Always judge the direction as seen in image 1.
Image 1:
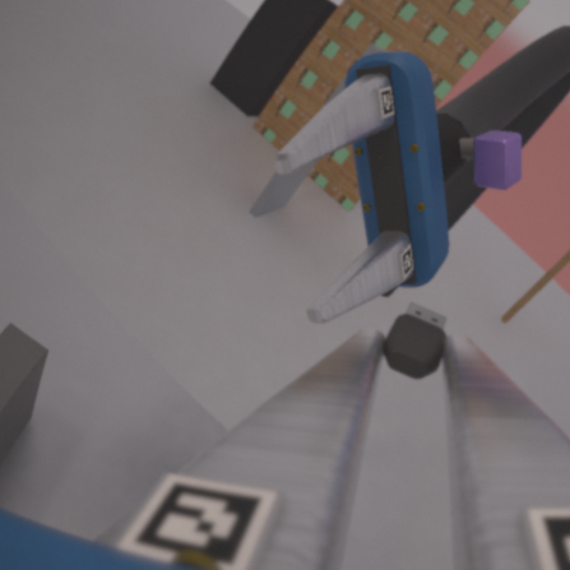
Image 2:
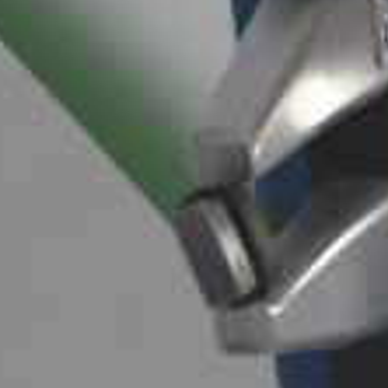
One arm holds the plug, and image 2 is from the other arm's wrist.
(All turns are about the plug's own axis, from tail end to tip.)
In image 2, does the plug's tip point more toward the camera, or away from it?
toward
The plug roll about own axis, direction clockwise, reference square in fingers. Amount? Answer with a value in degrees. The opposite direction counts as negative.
+18
